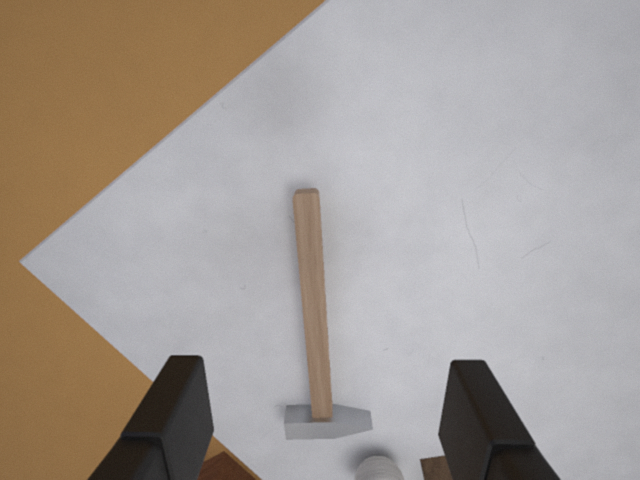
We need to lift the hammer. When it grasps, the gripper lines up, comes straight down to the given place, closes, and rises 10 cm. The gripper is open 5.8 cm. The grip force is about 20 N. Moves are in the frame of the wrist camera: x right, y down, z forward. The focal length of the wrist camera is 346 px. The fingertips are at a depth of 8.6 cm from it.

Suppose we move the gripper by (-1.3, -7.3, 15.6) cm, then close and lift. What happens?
It swings in the fingers, since they grip too far from its center of mass.

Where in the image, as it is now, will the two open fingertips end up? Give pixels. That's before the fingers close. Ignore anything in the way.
(261, 191) and (344, 191)

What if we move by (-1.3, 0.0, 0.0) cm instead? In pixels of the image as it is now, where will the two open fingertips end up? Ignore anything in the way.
(156, 394) and (388, 399)

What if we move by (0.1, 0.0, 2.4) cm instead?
(238, 360) and (420, 363)

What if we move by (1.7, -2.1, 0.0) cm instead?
(277, 309) and (511, 312)

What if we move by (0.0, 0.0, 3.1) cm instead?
(238, 352) and (410, 355)

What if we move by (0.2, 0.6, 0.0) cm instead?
(219, 418) and (453, 423)

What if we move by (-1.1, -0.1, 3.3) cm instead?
(208, 350) and (376, 353)

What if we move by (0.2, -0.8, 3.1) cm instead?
(245, 330) and (417, 333)

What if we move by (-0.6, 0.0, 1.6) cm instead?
(208, 370) and (403, 373)
